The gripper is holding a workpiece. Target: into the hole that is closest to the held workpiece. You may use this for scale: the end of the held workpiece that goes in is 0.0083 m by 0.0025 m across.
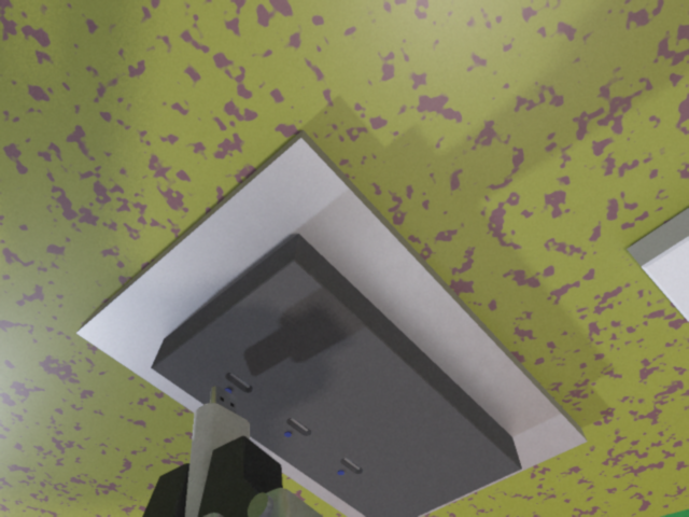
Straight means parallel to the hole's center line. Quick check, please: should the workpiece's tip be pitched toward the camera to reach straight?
No

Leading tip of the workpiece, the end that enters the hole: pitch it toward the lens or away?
Away

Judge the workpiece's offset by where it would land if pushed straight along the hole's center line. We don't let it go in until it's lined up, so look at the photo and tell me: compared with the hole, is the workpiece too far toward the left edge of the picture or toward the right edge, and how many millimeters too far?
Toward the left edge, 3.1 mm

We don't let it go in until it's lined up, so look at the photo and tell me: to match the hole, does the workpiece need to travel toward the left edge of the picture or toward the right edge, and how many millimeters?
Toward the right edge, 3.1 mm

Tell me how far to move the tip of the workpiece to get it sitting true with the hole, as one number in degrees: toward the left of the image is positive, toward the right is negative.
-11°

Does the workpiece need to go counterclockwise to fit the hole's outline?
Yes
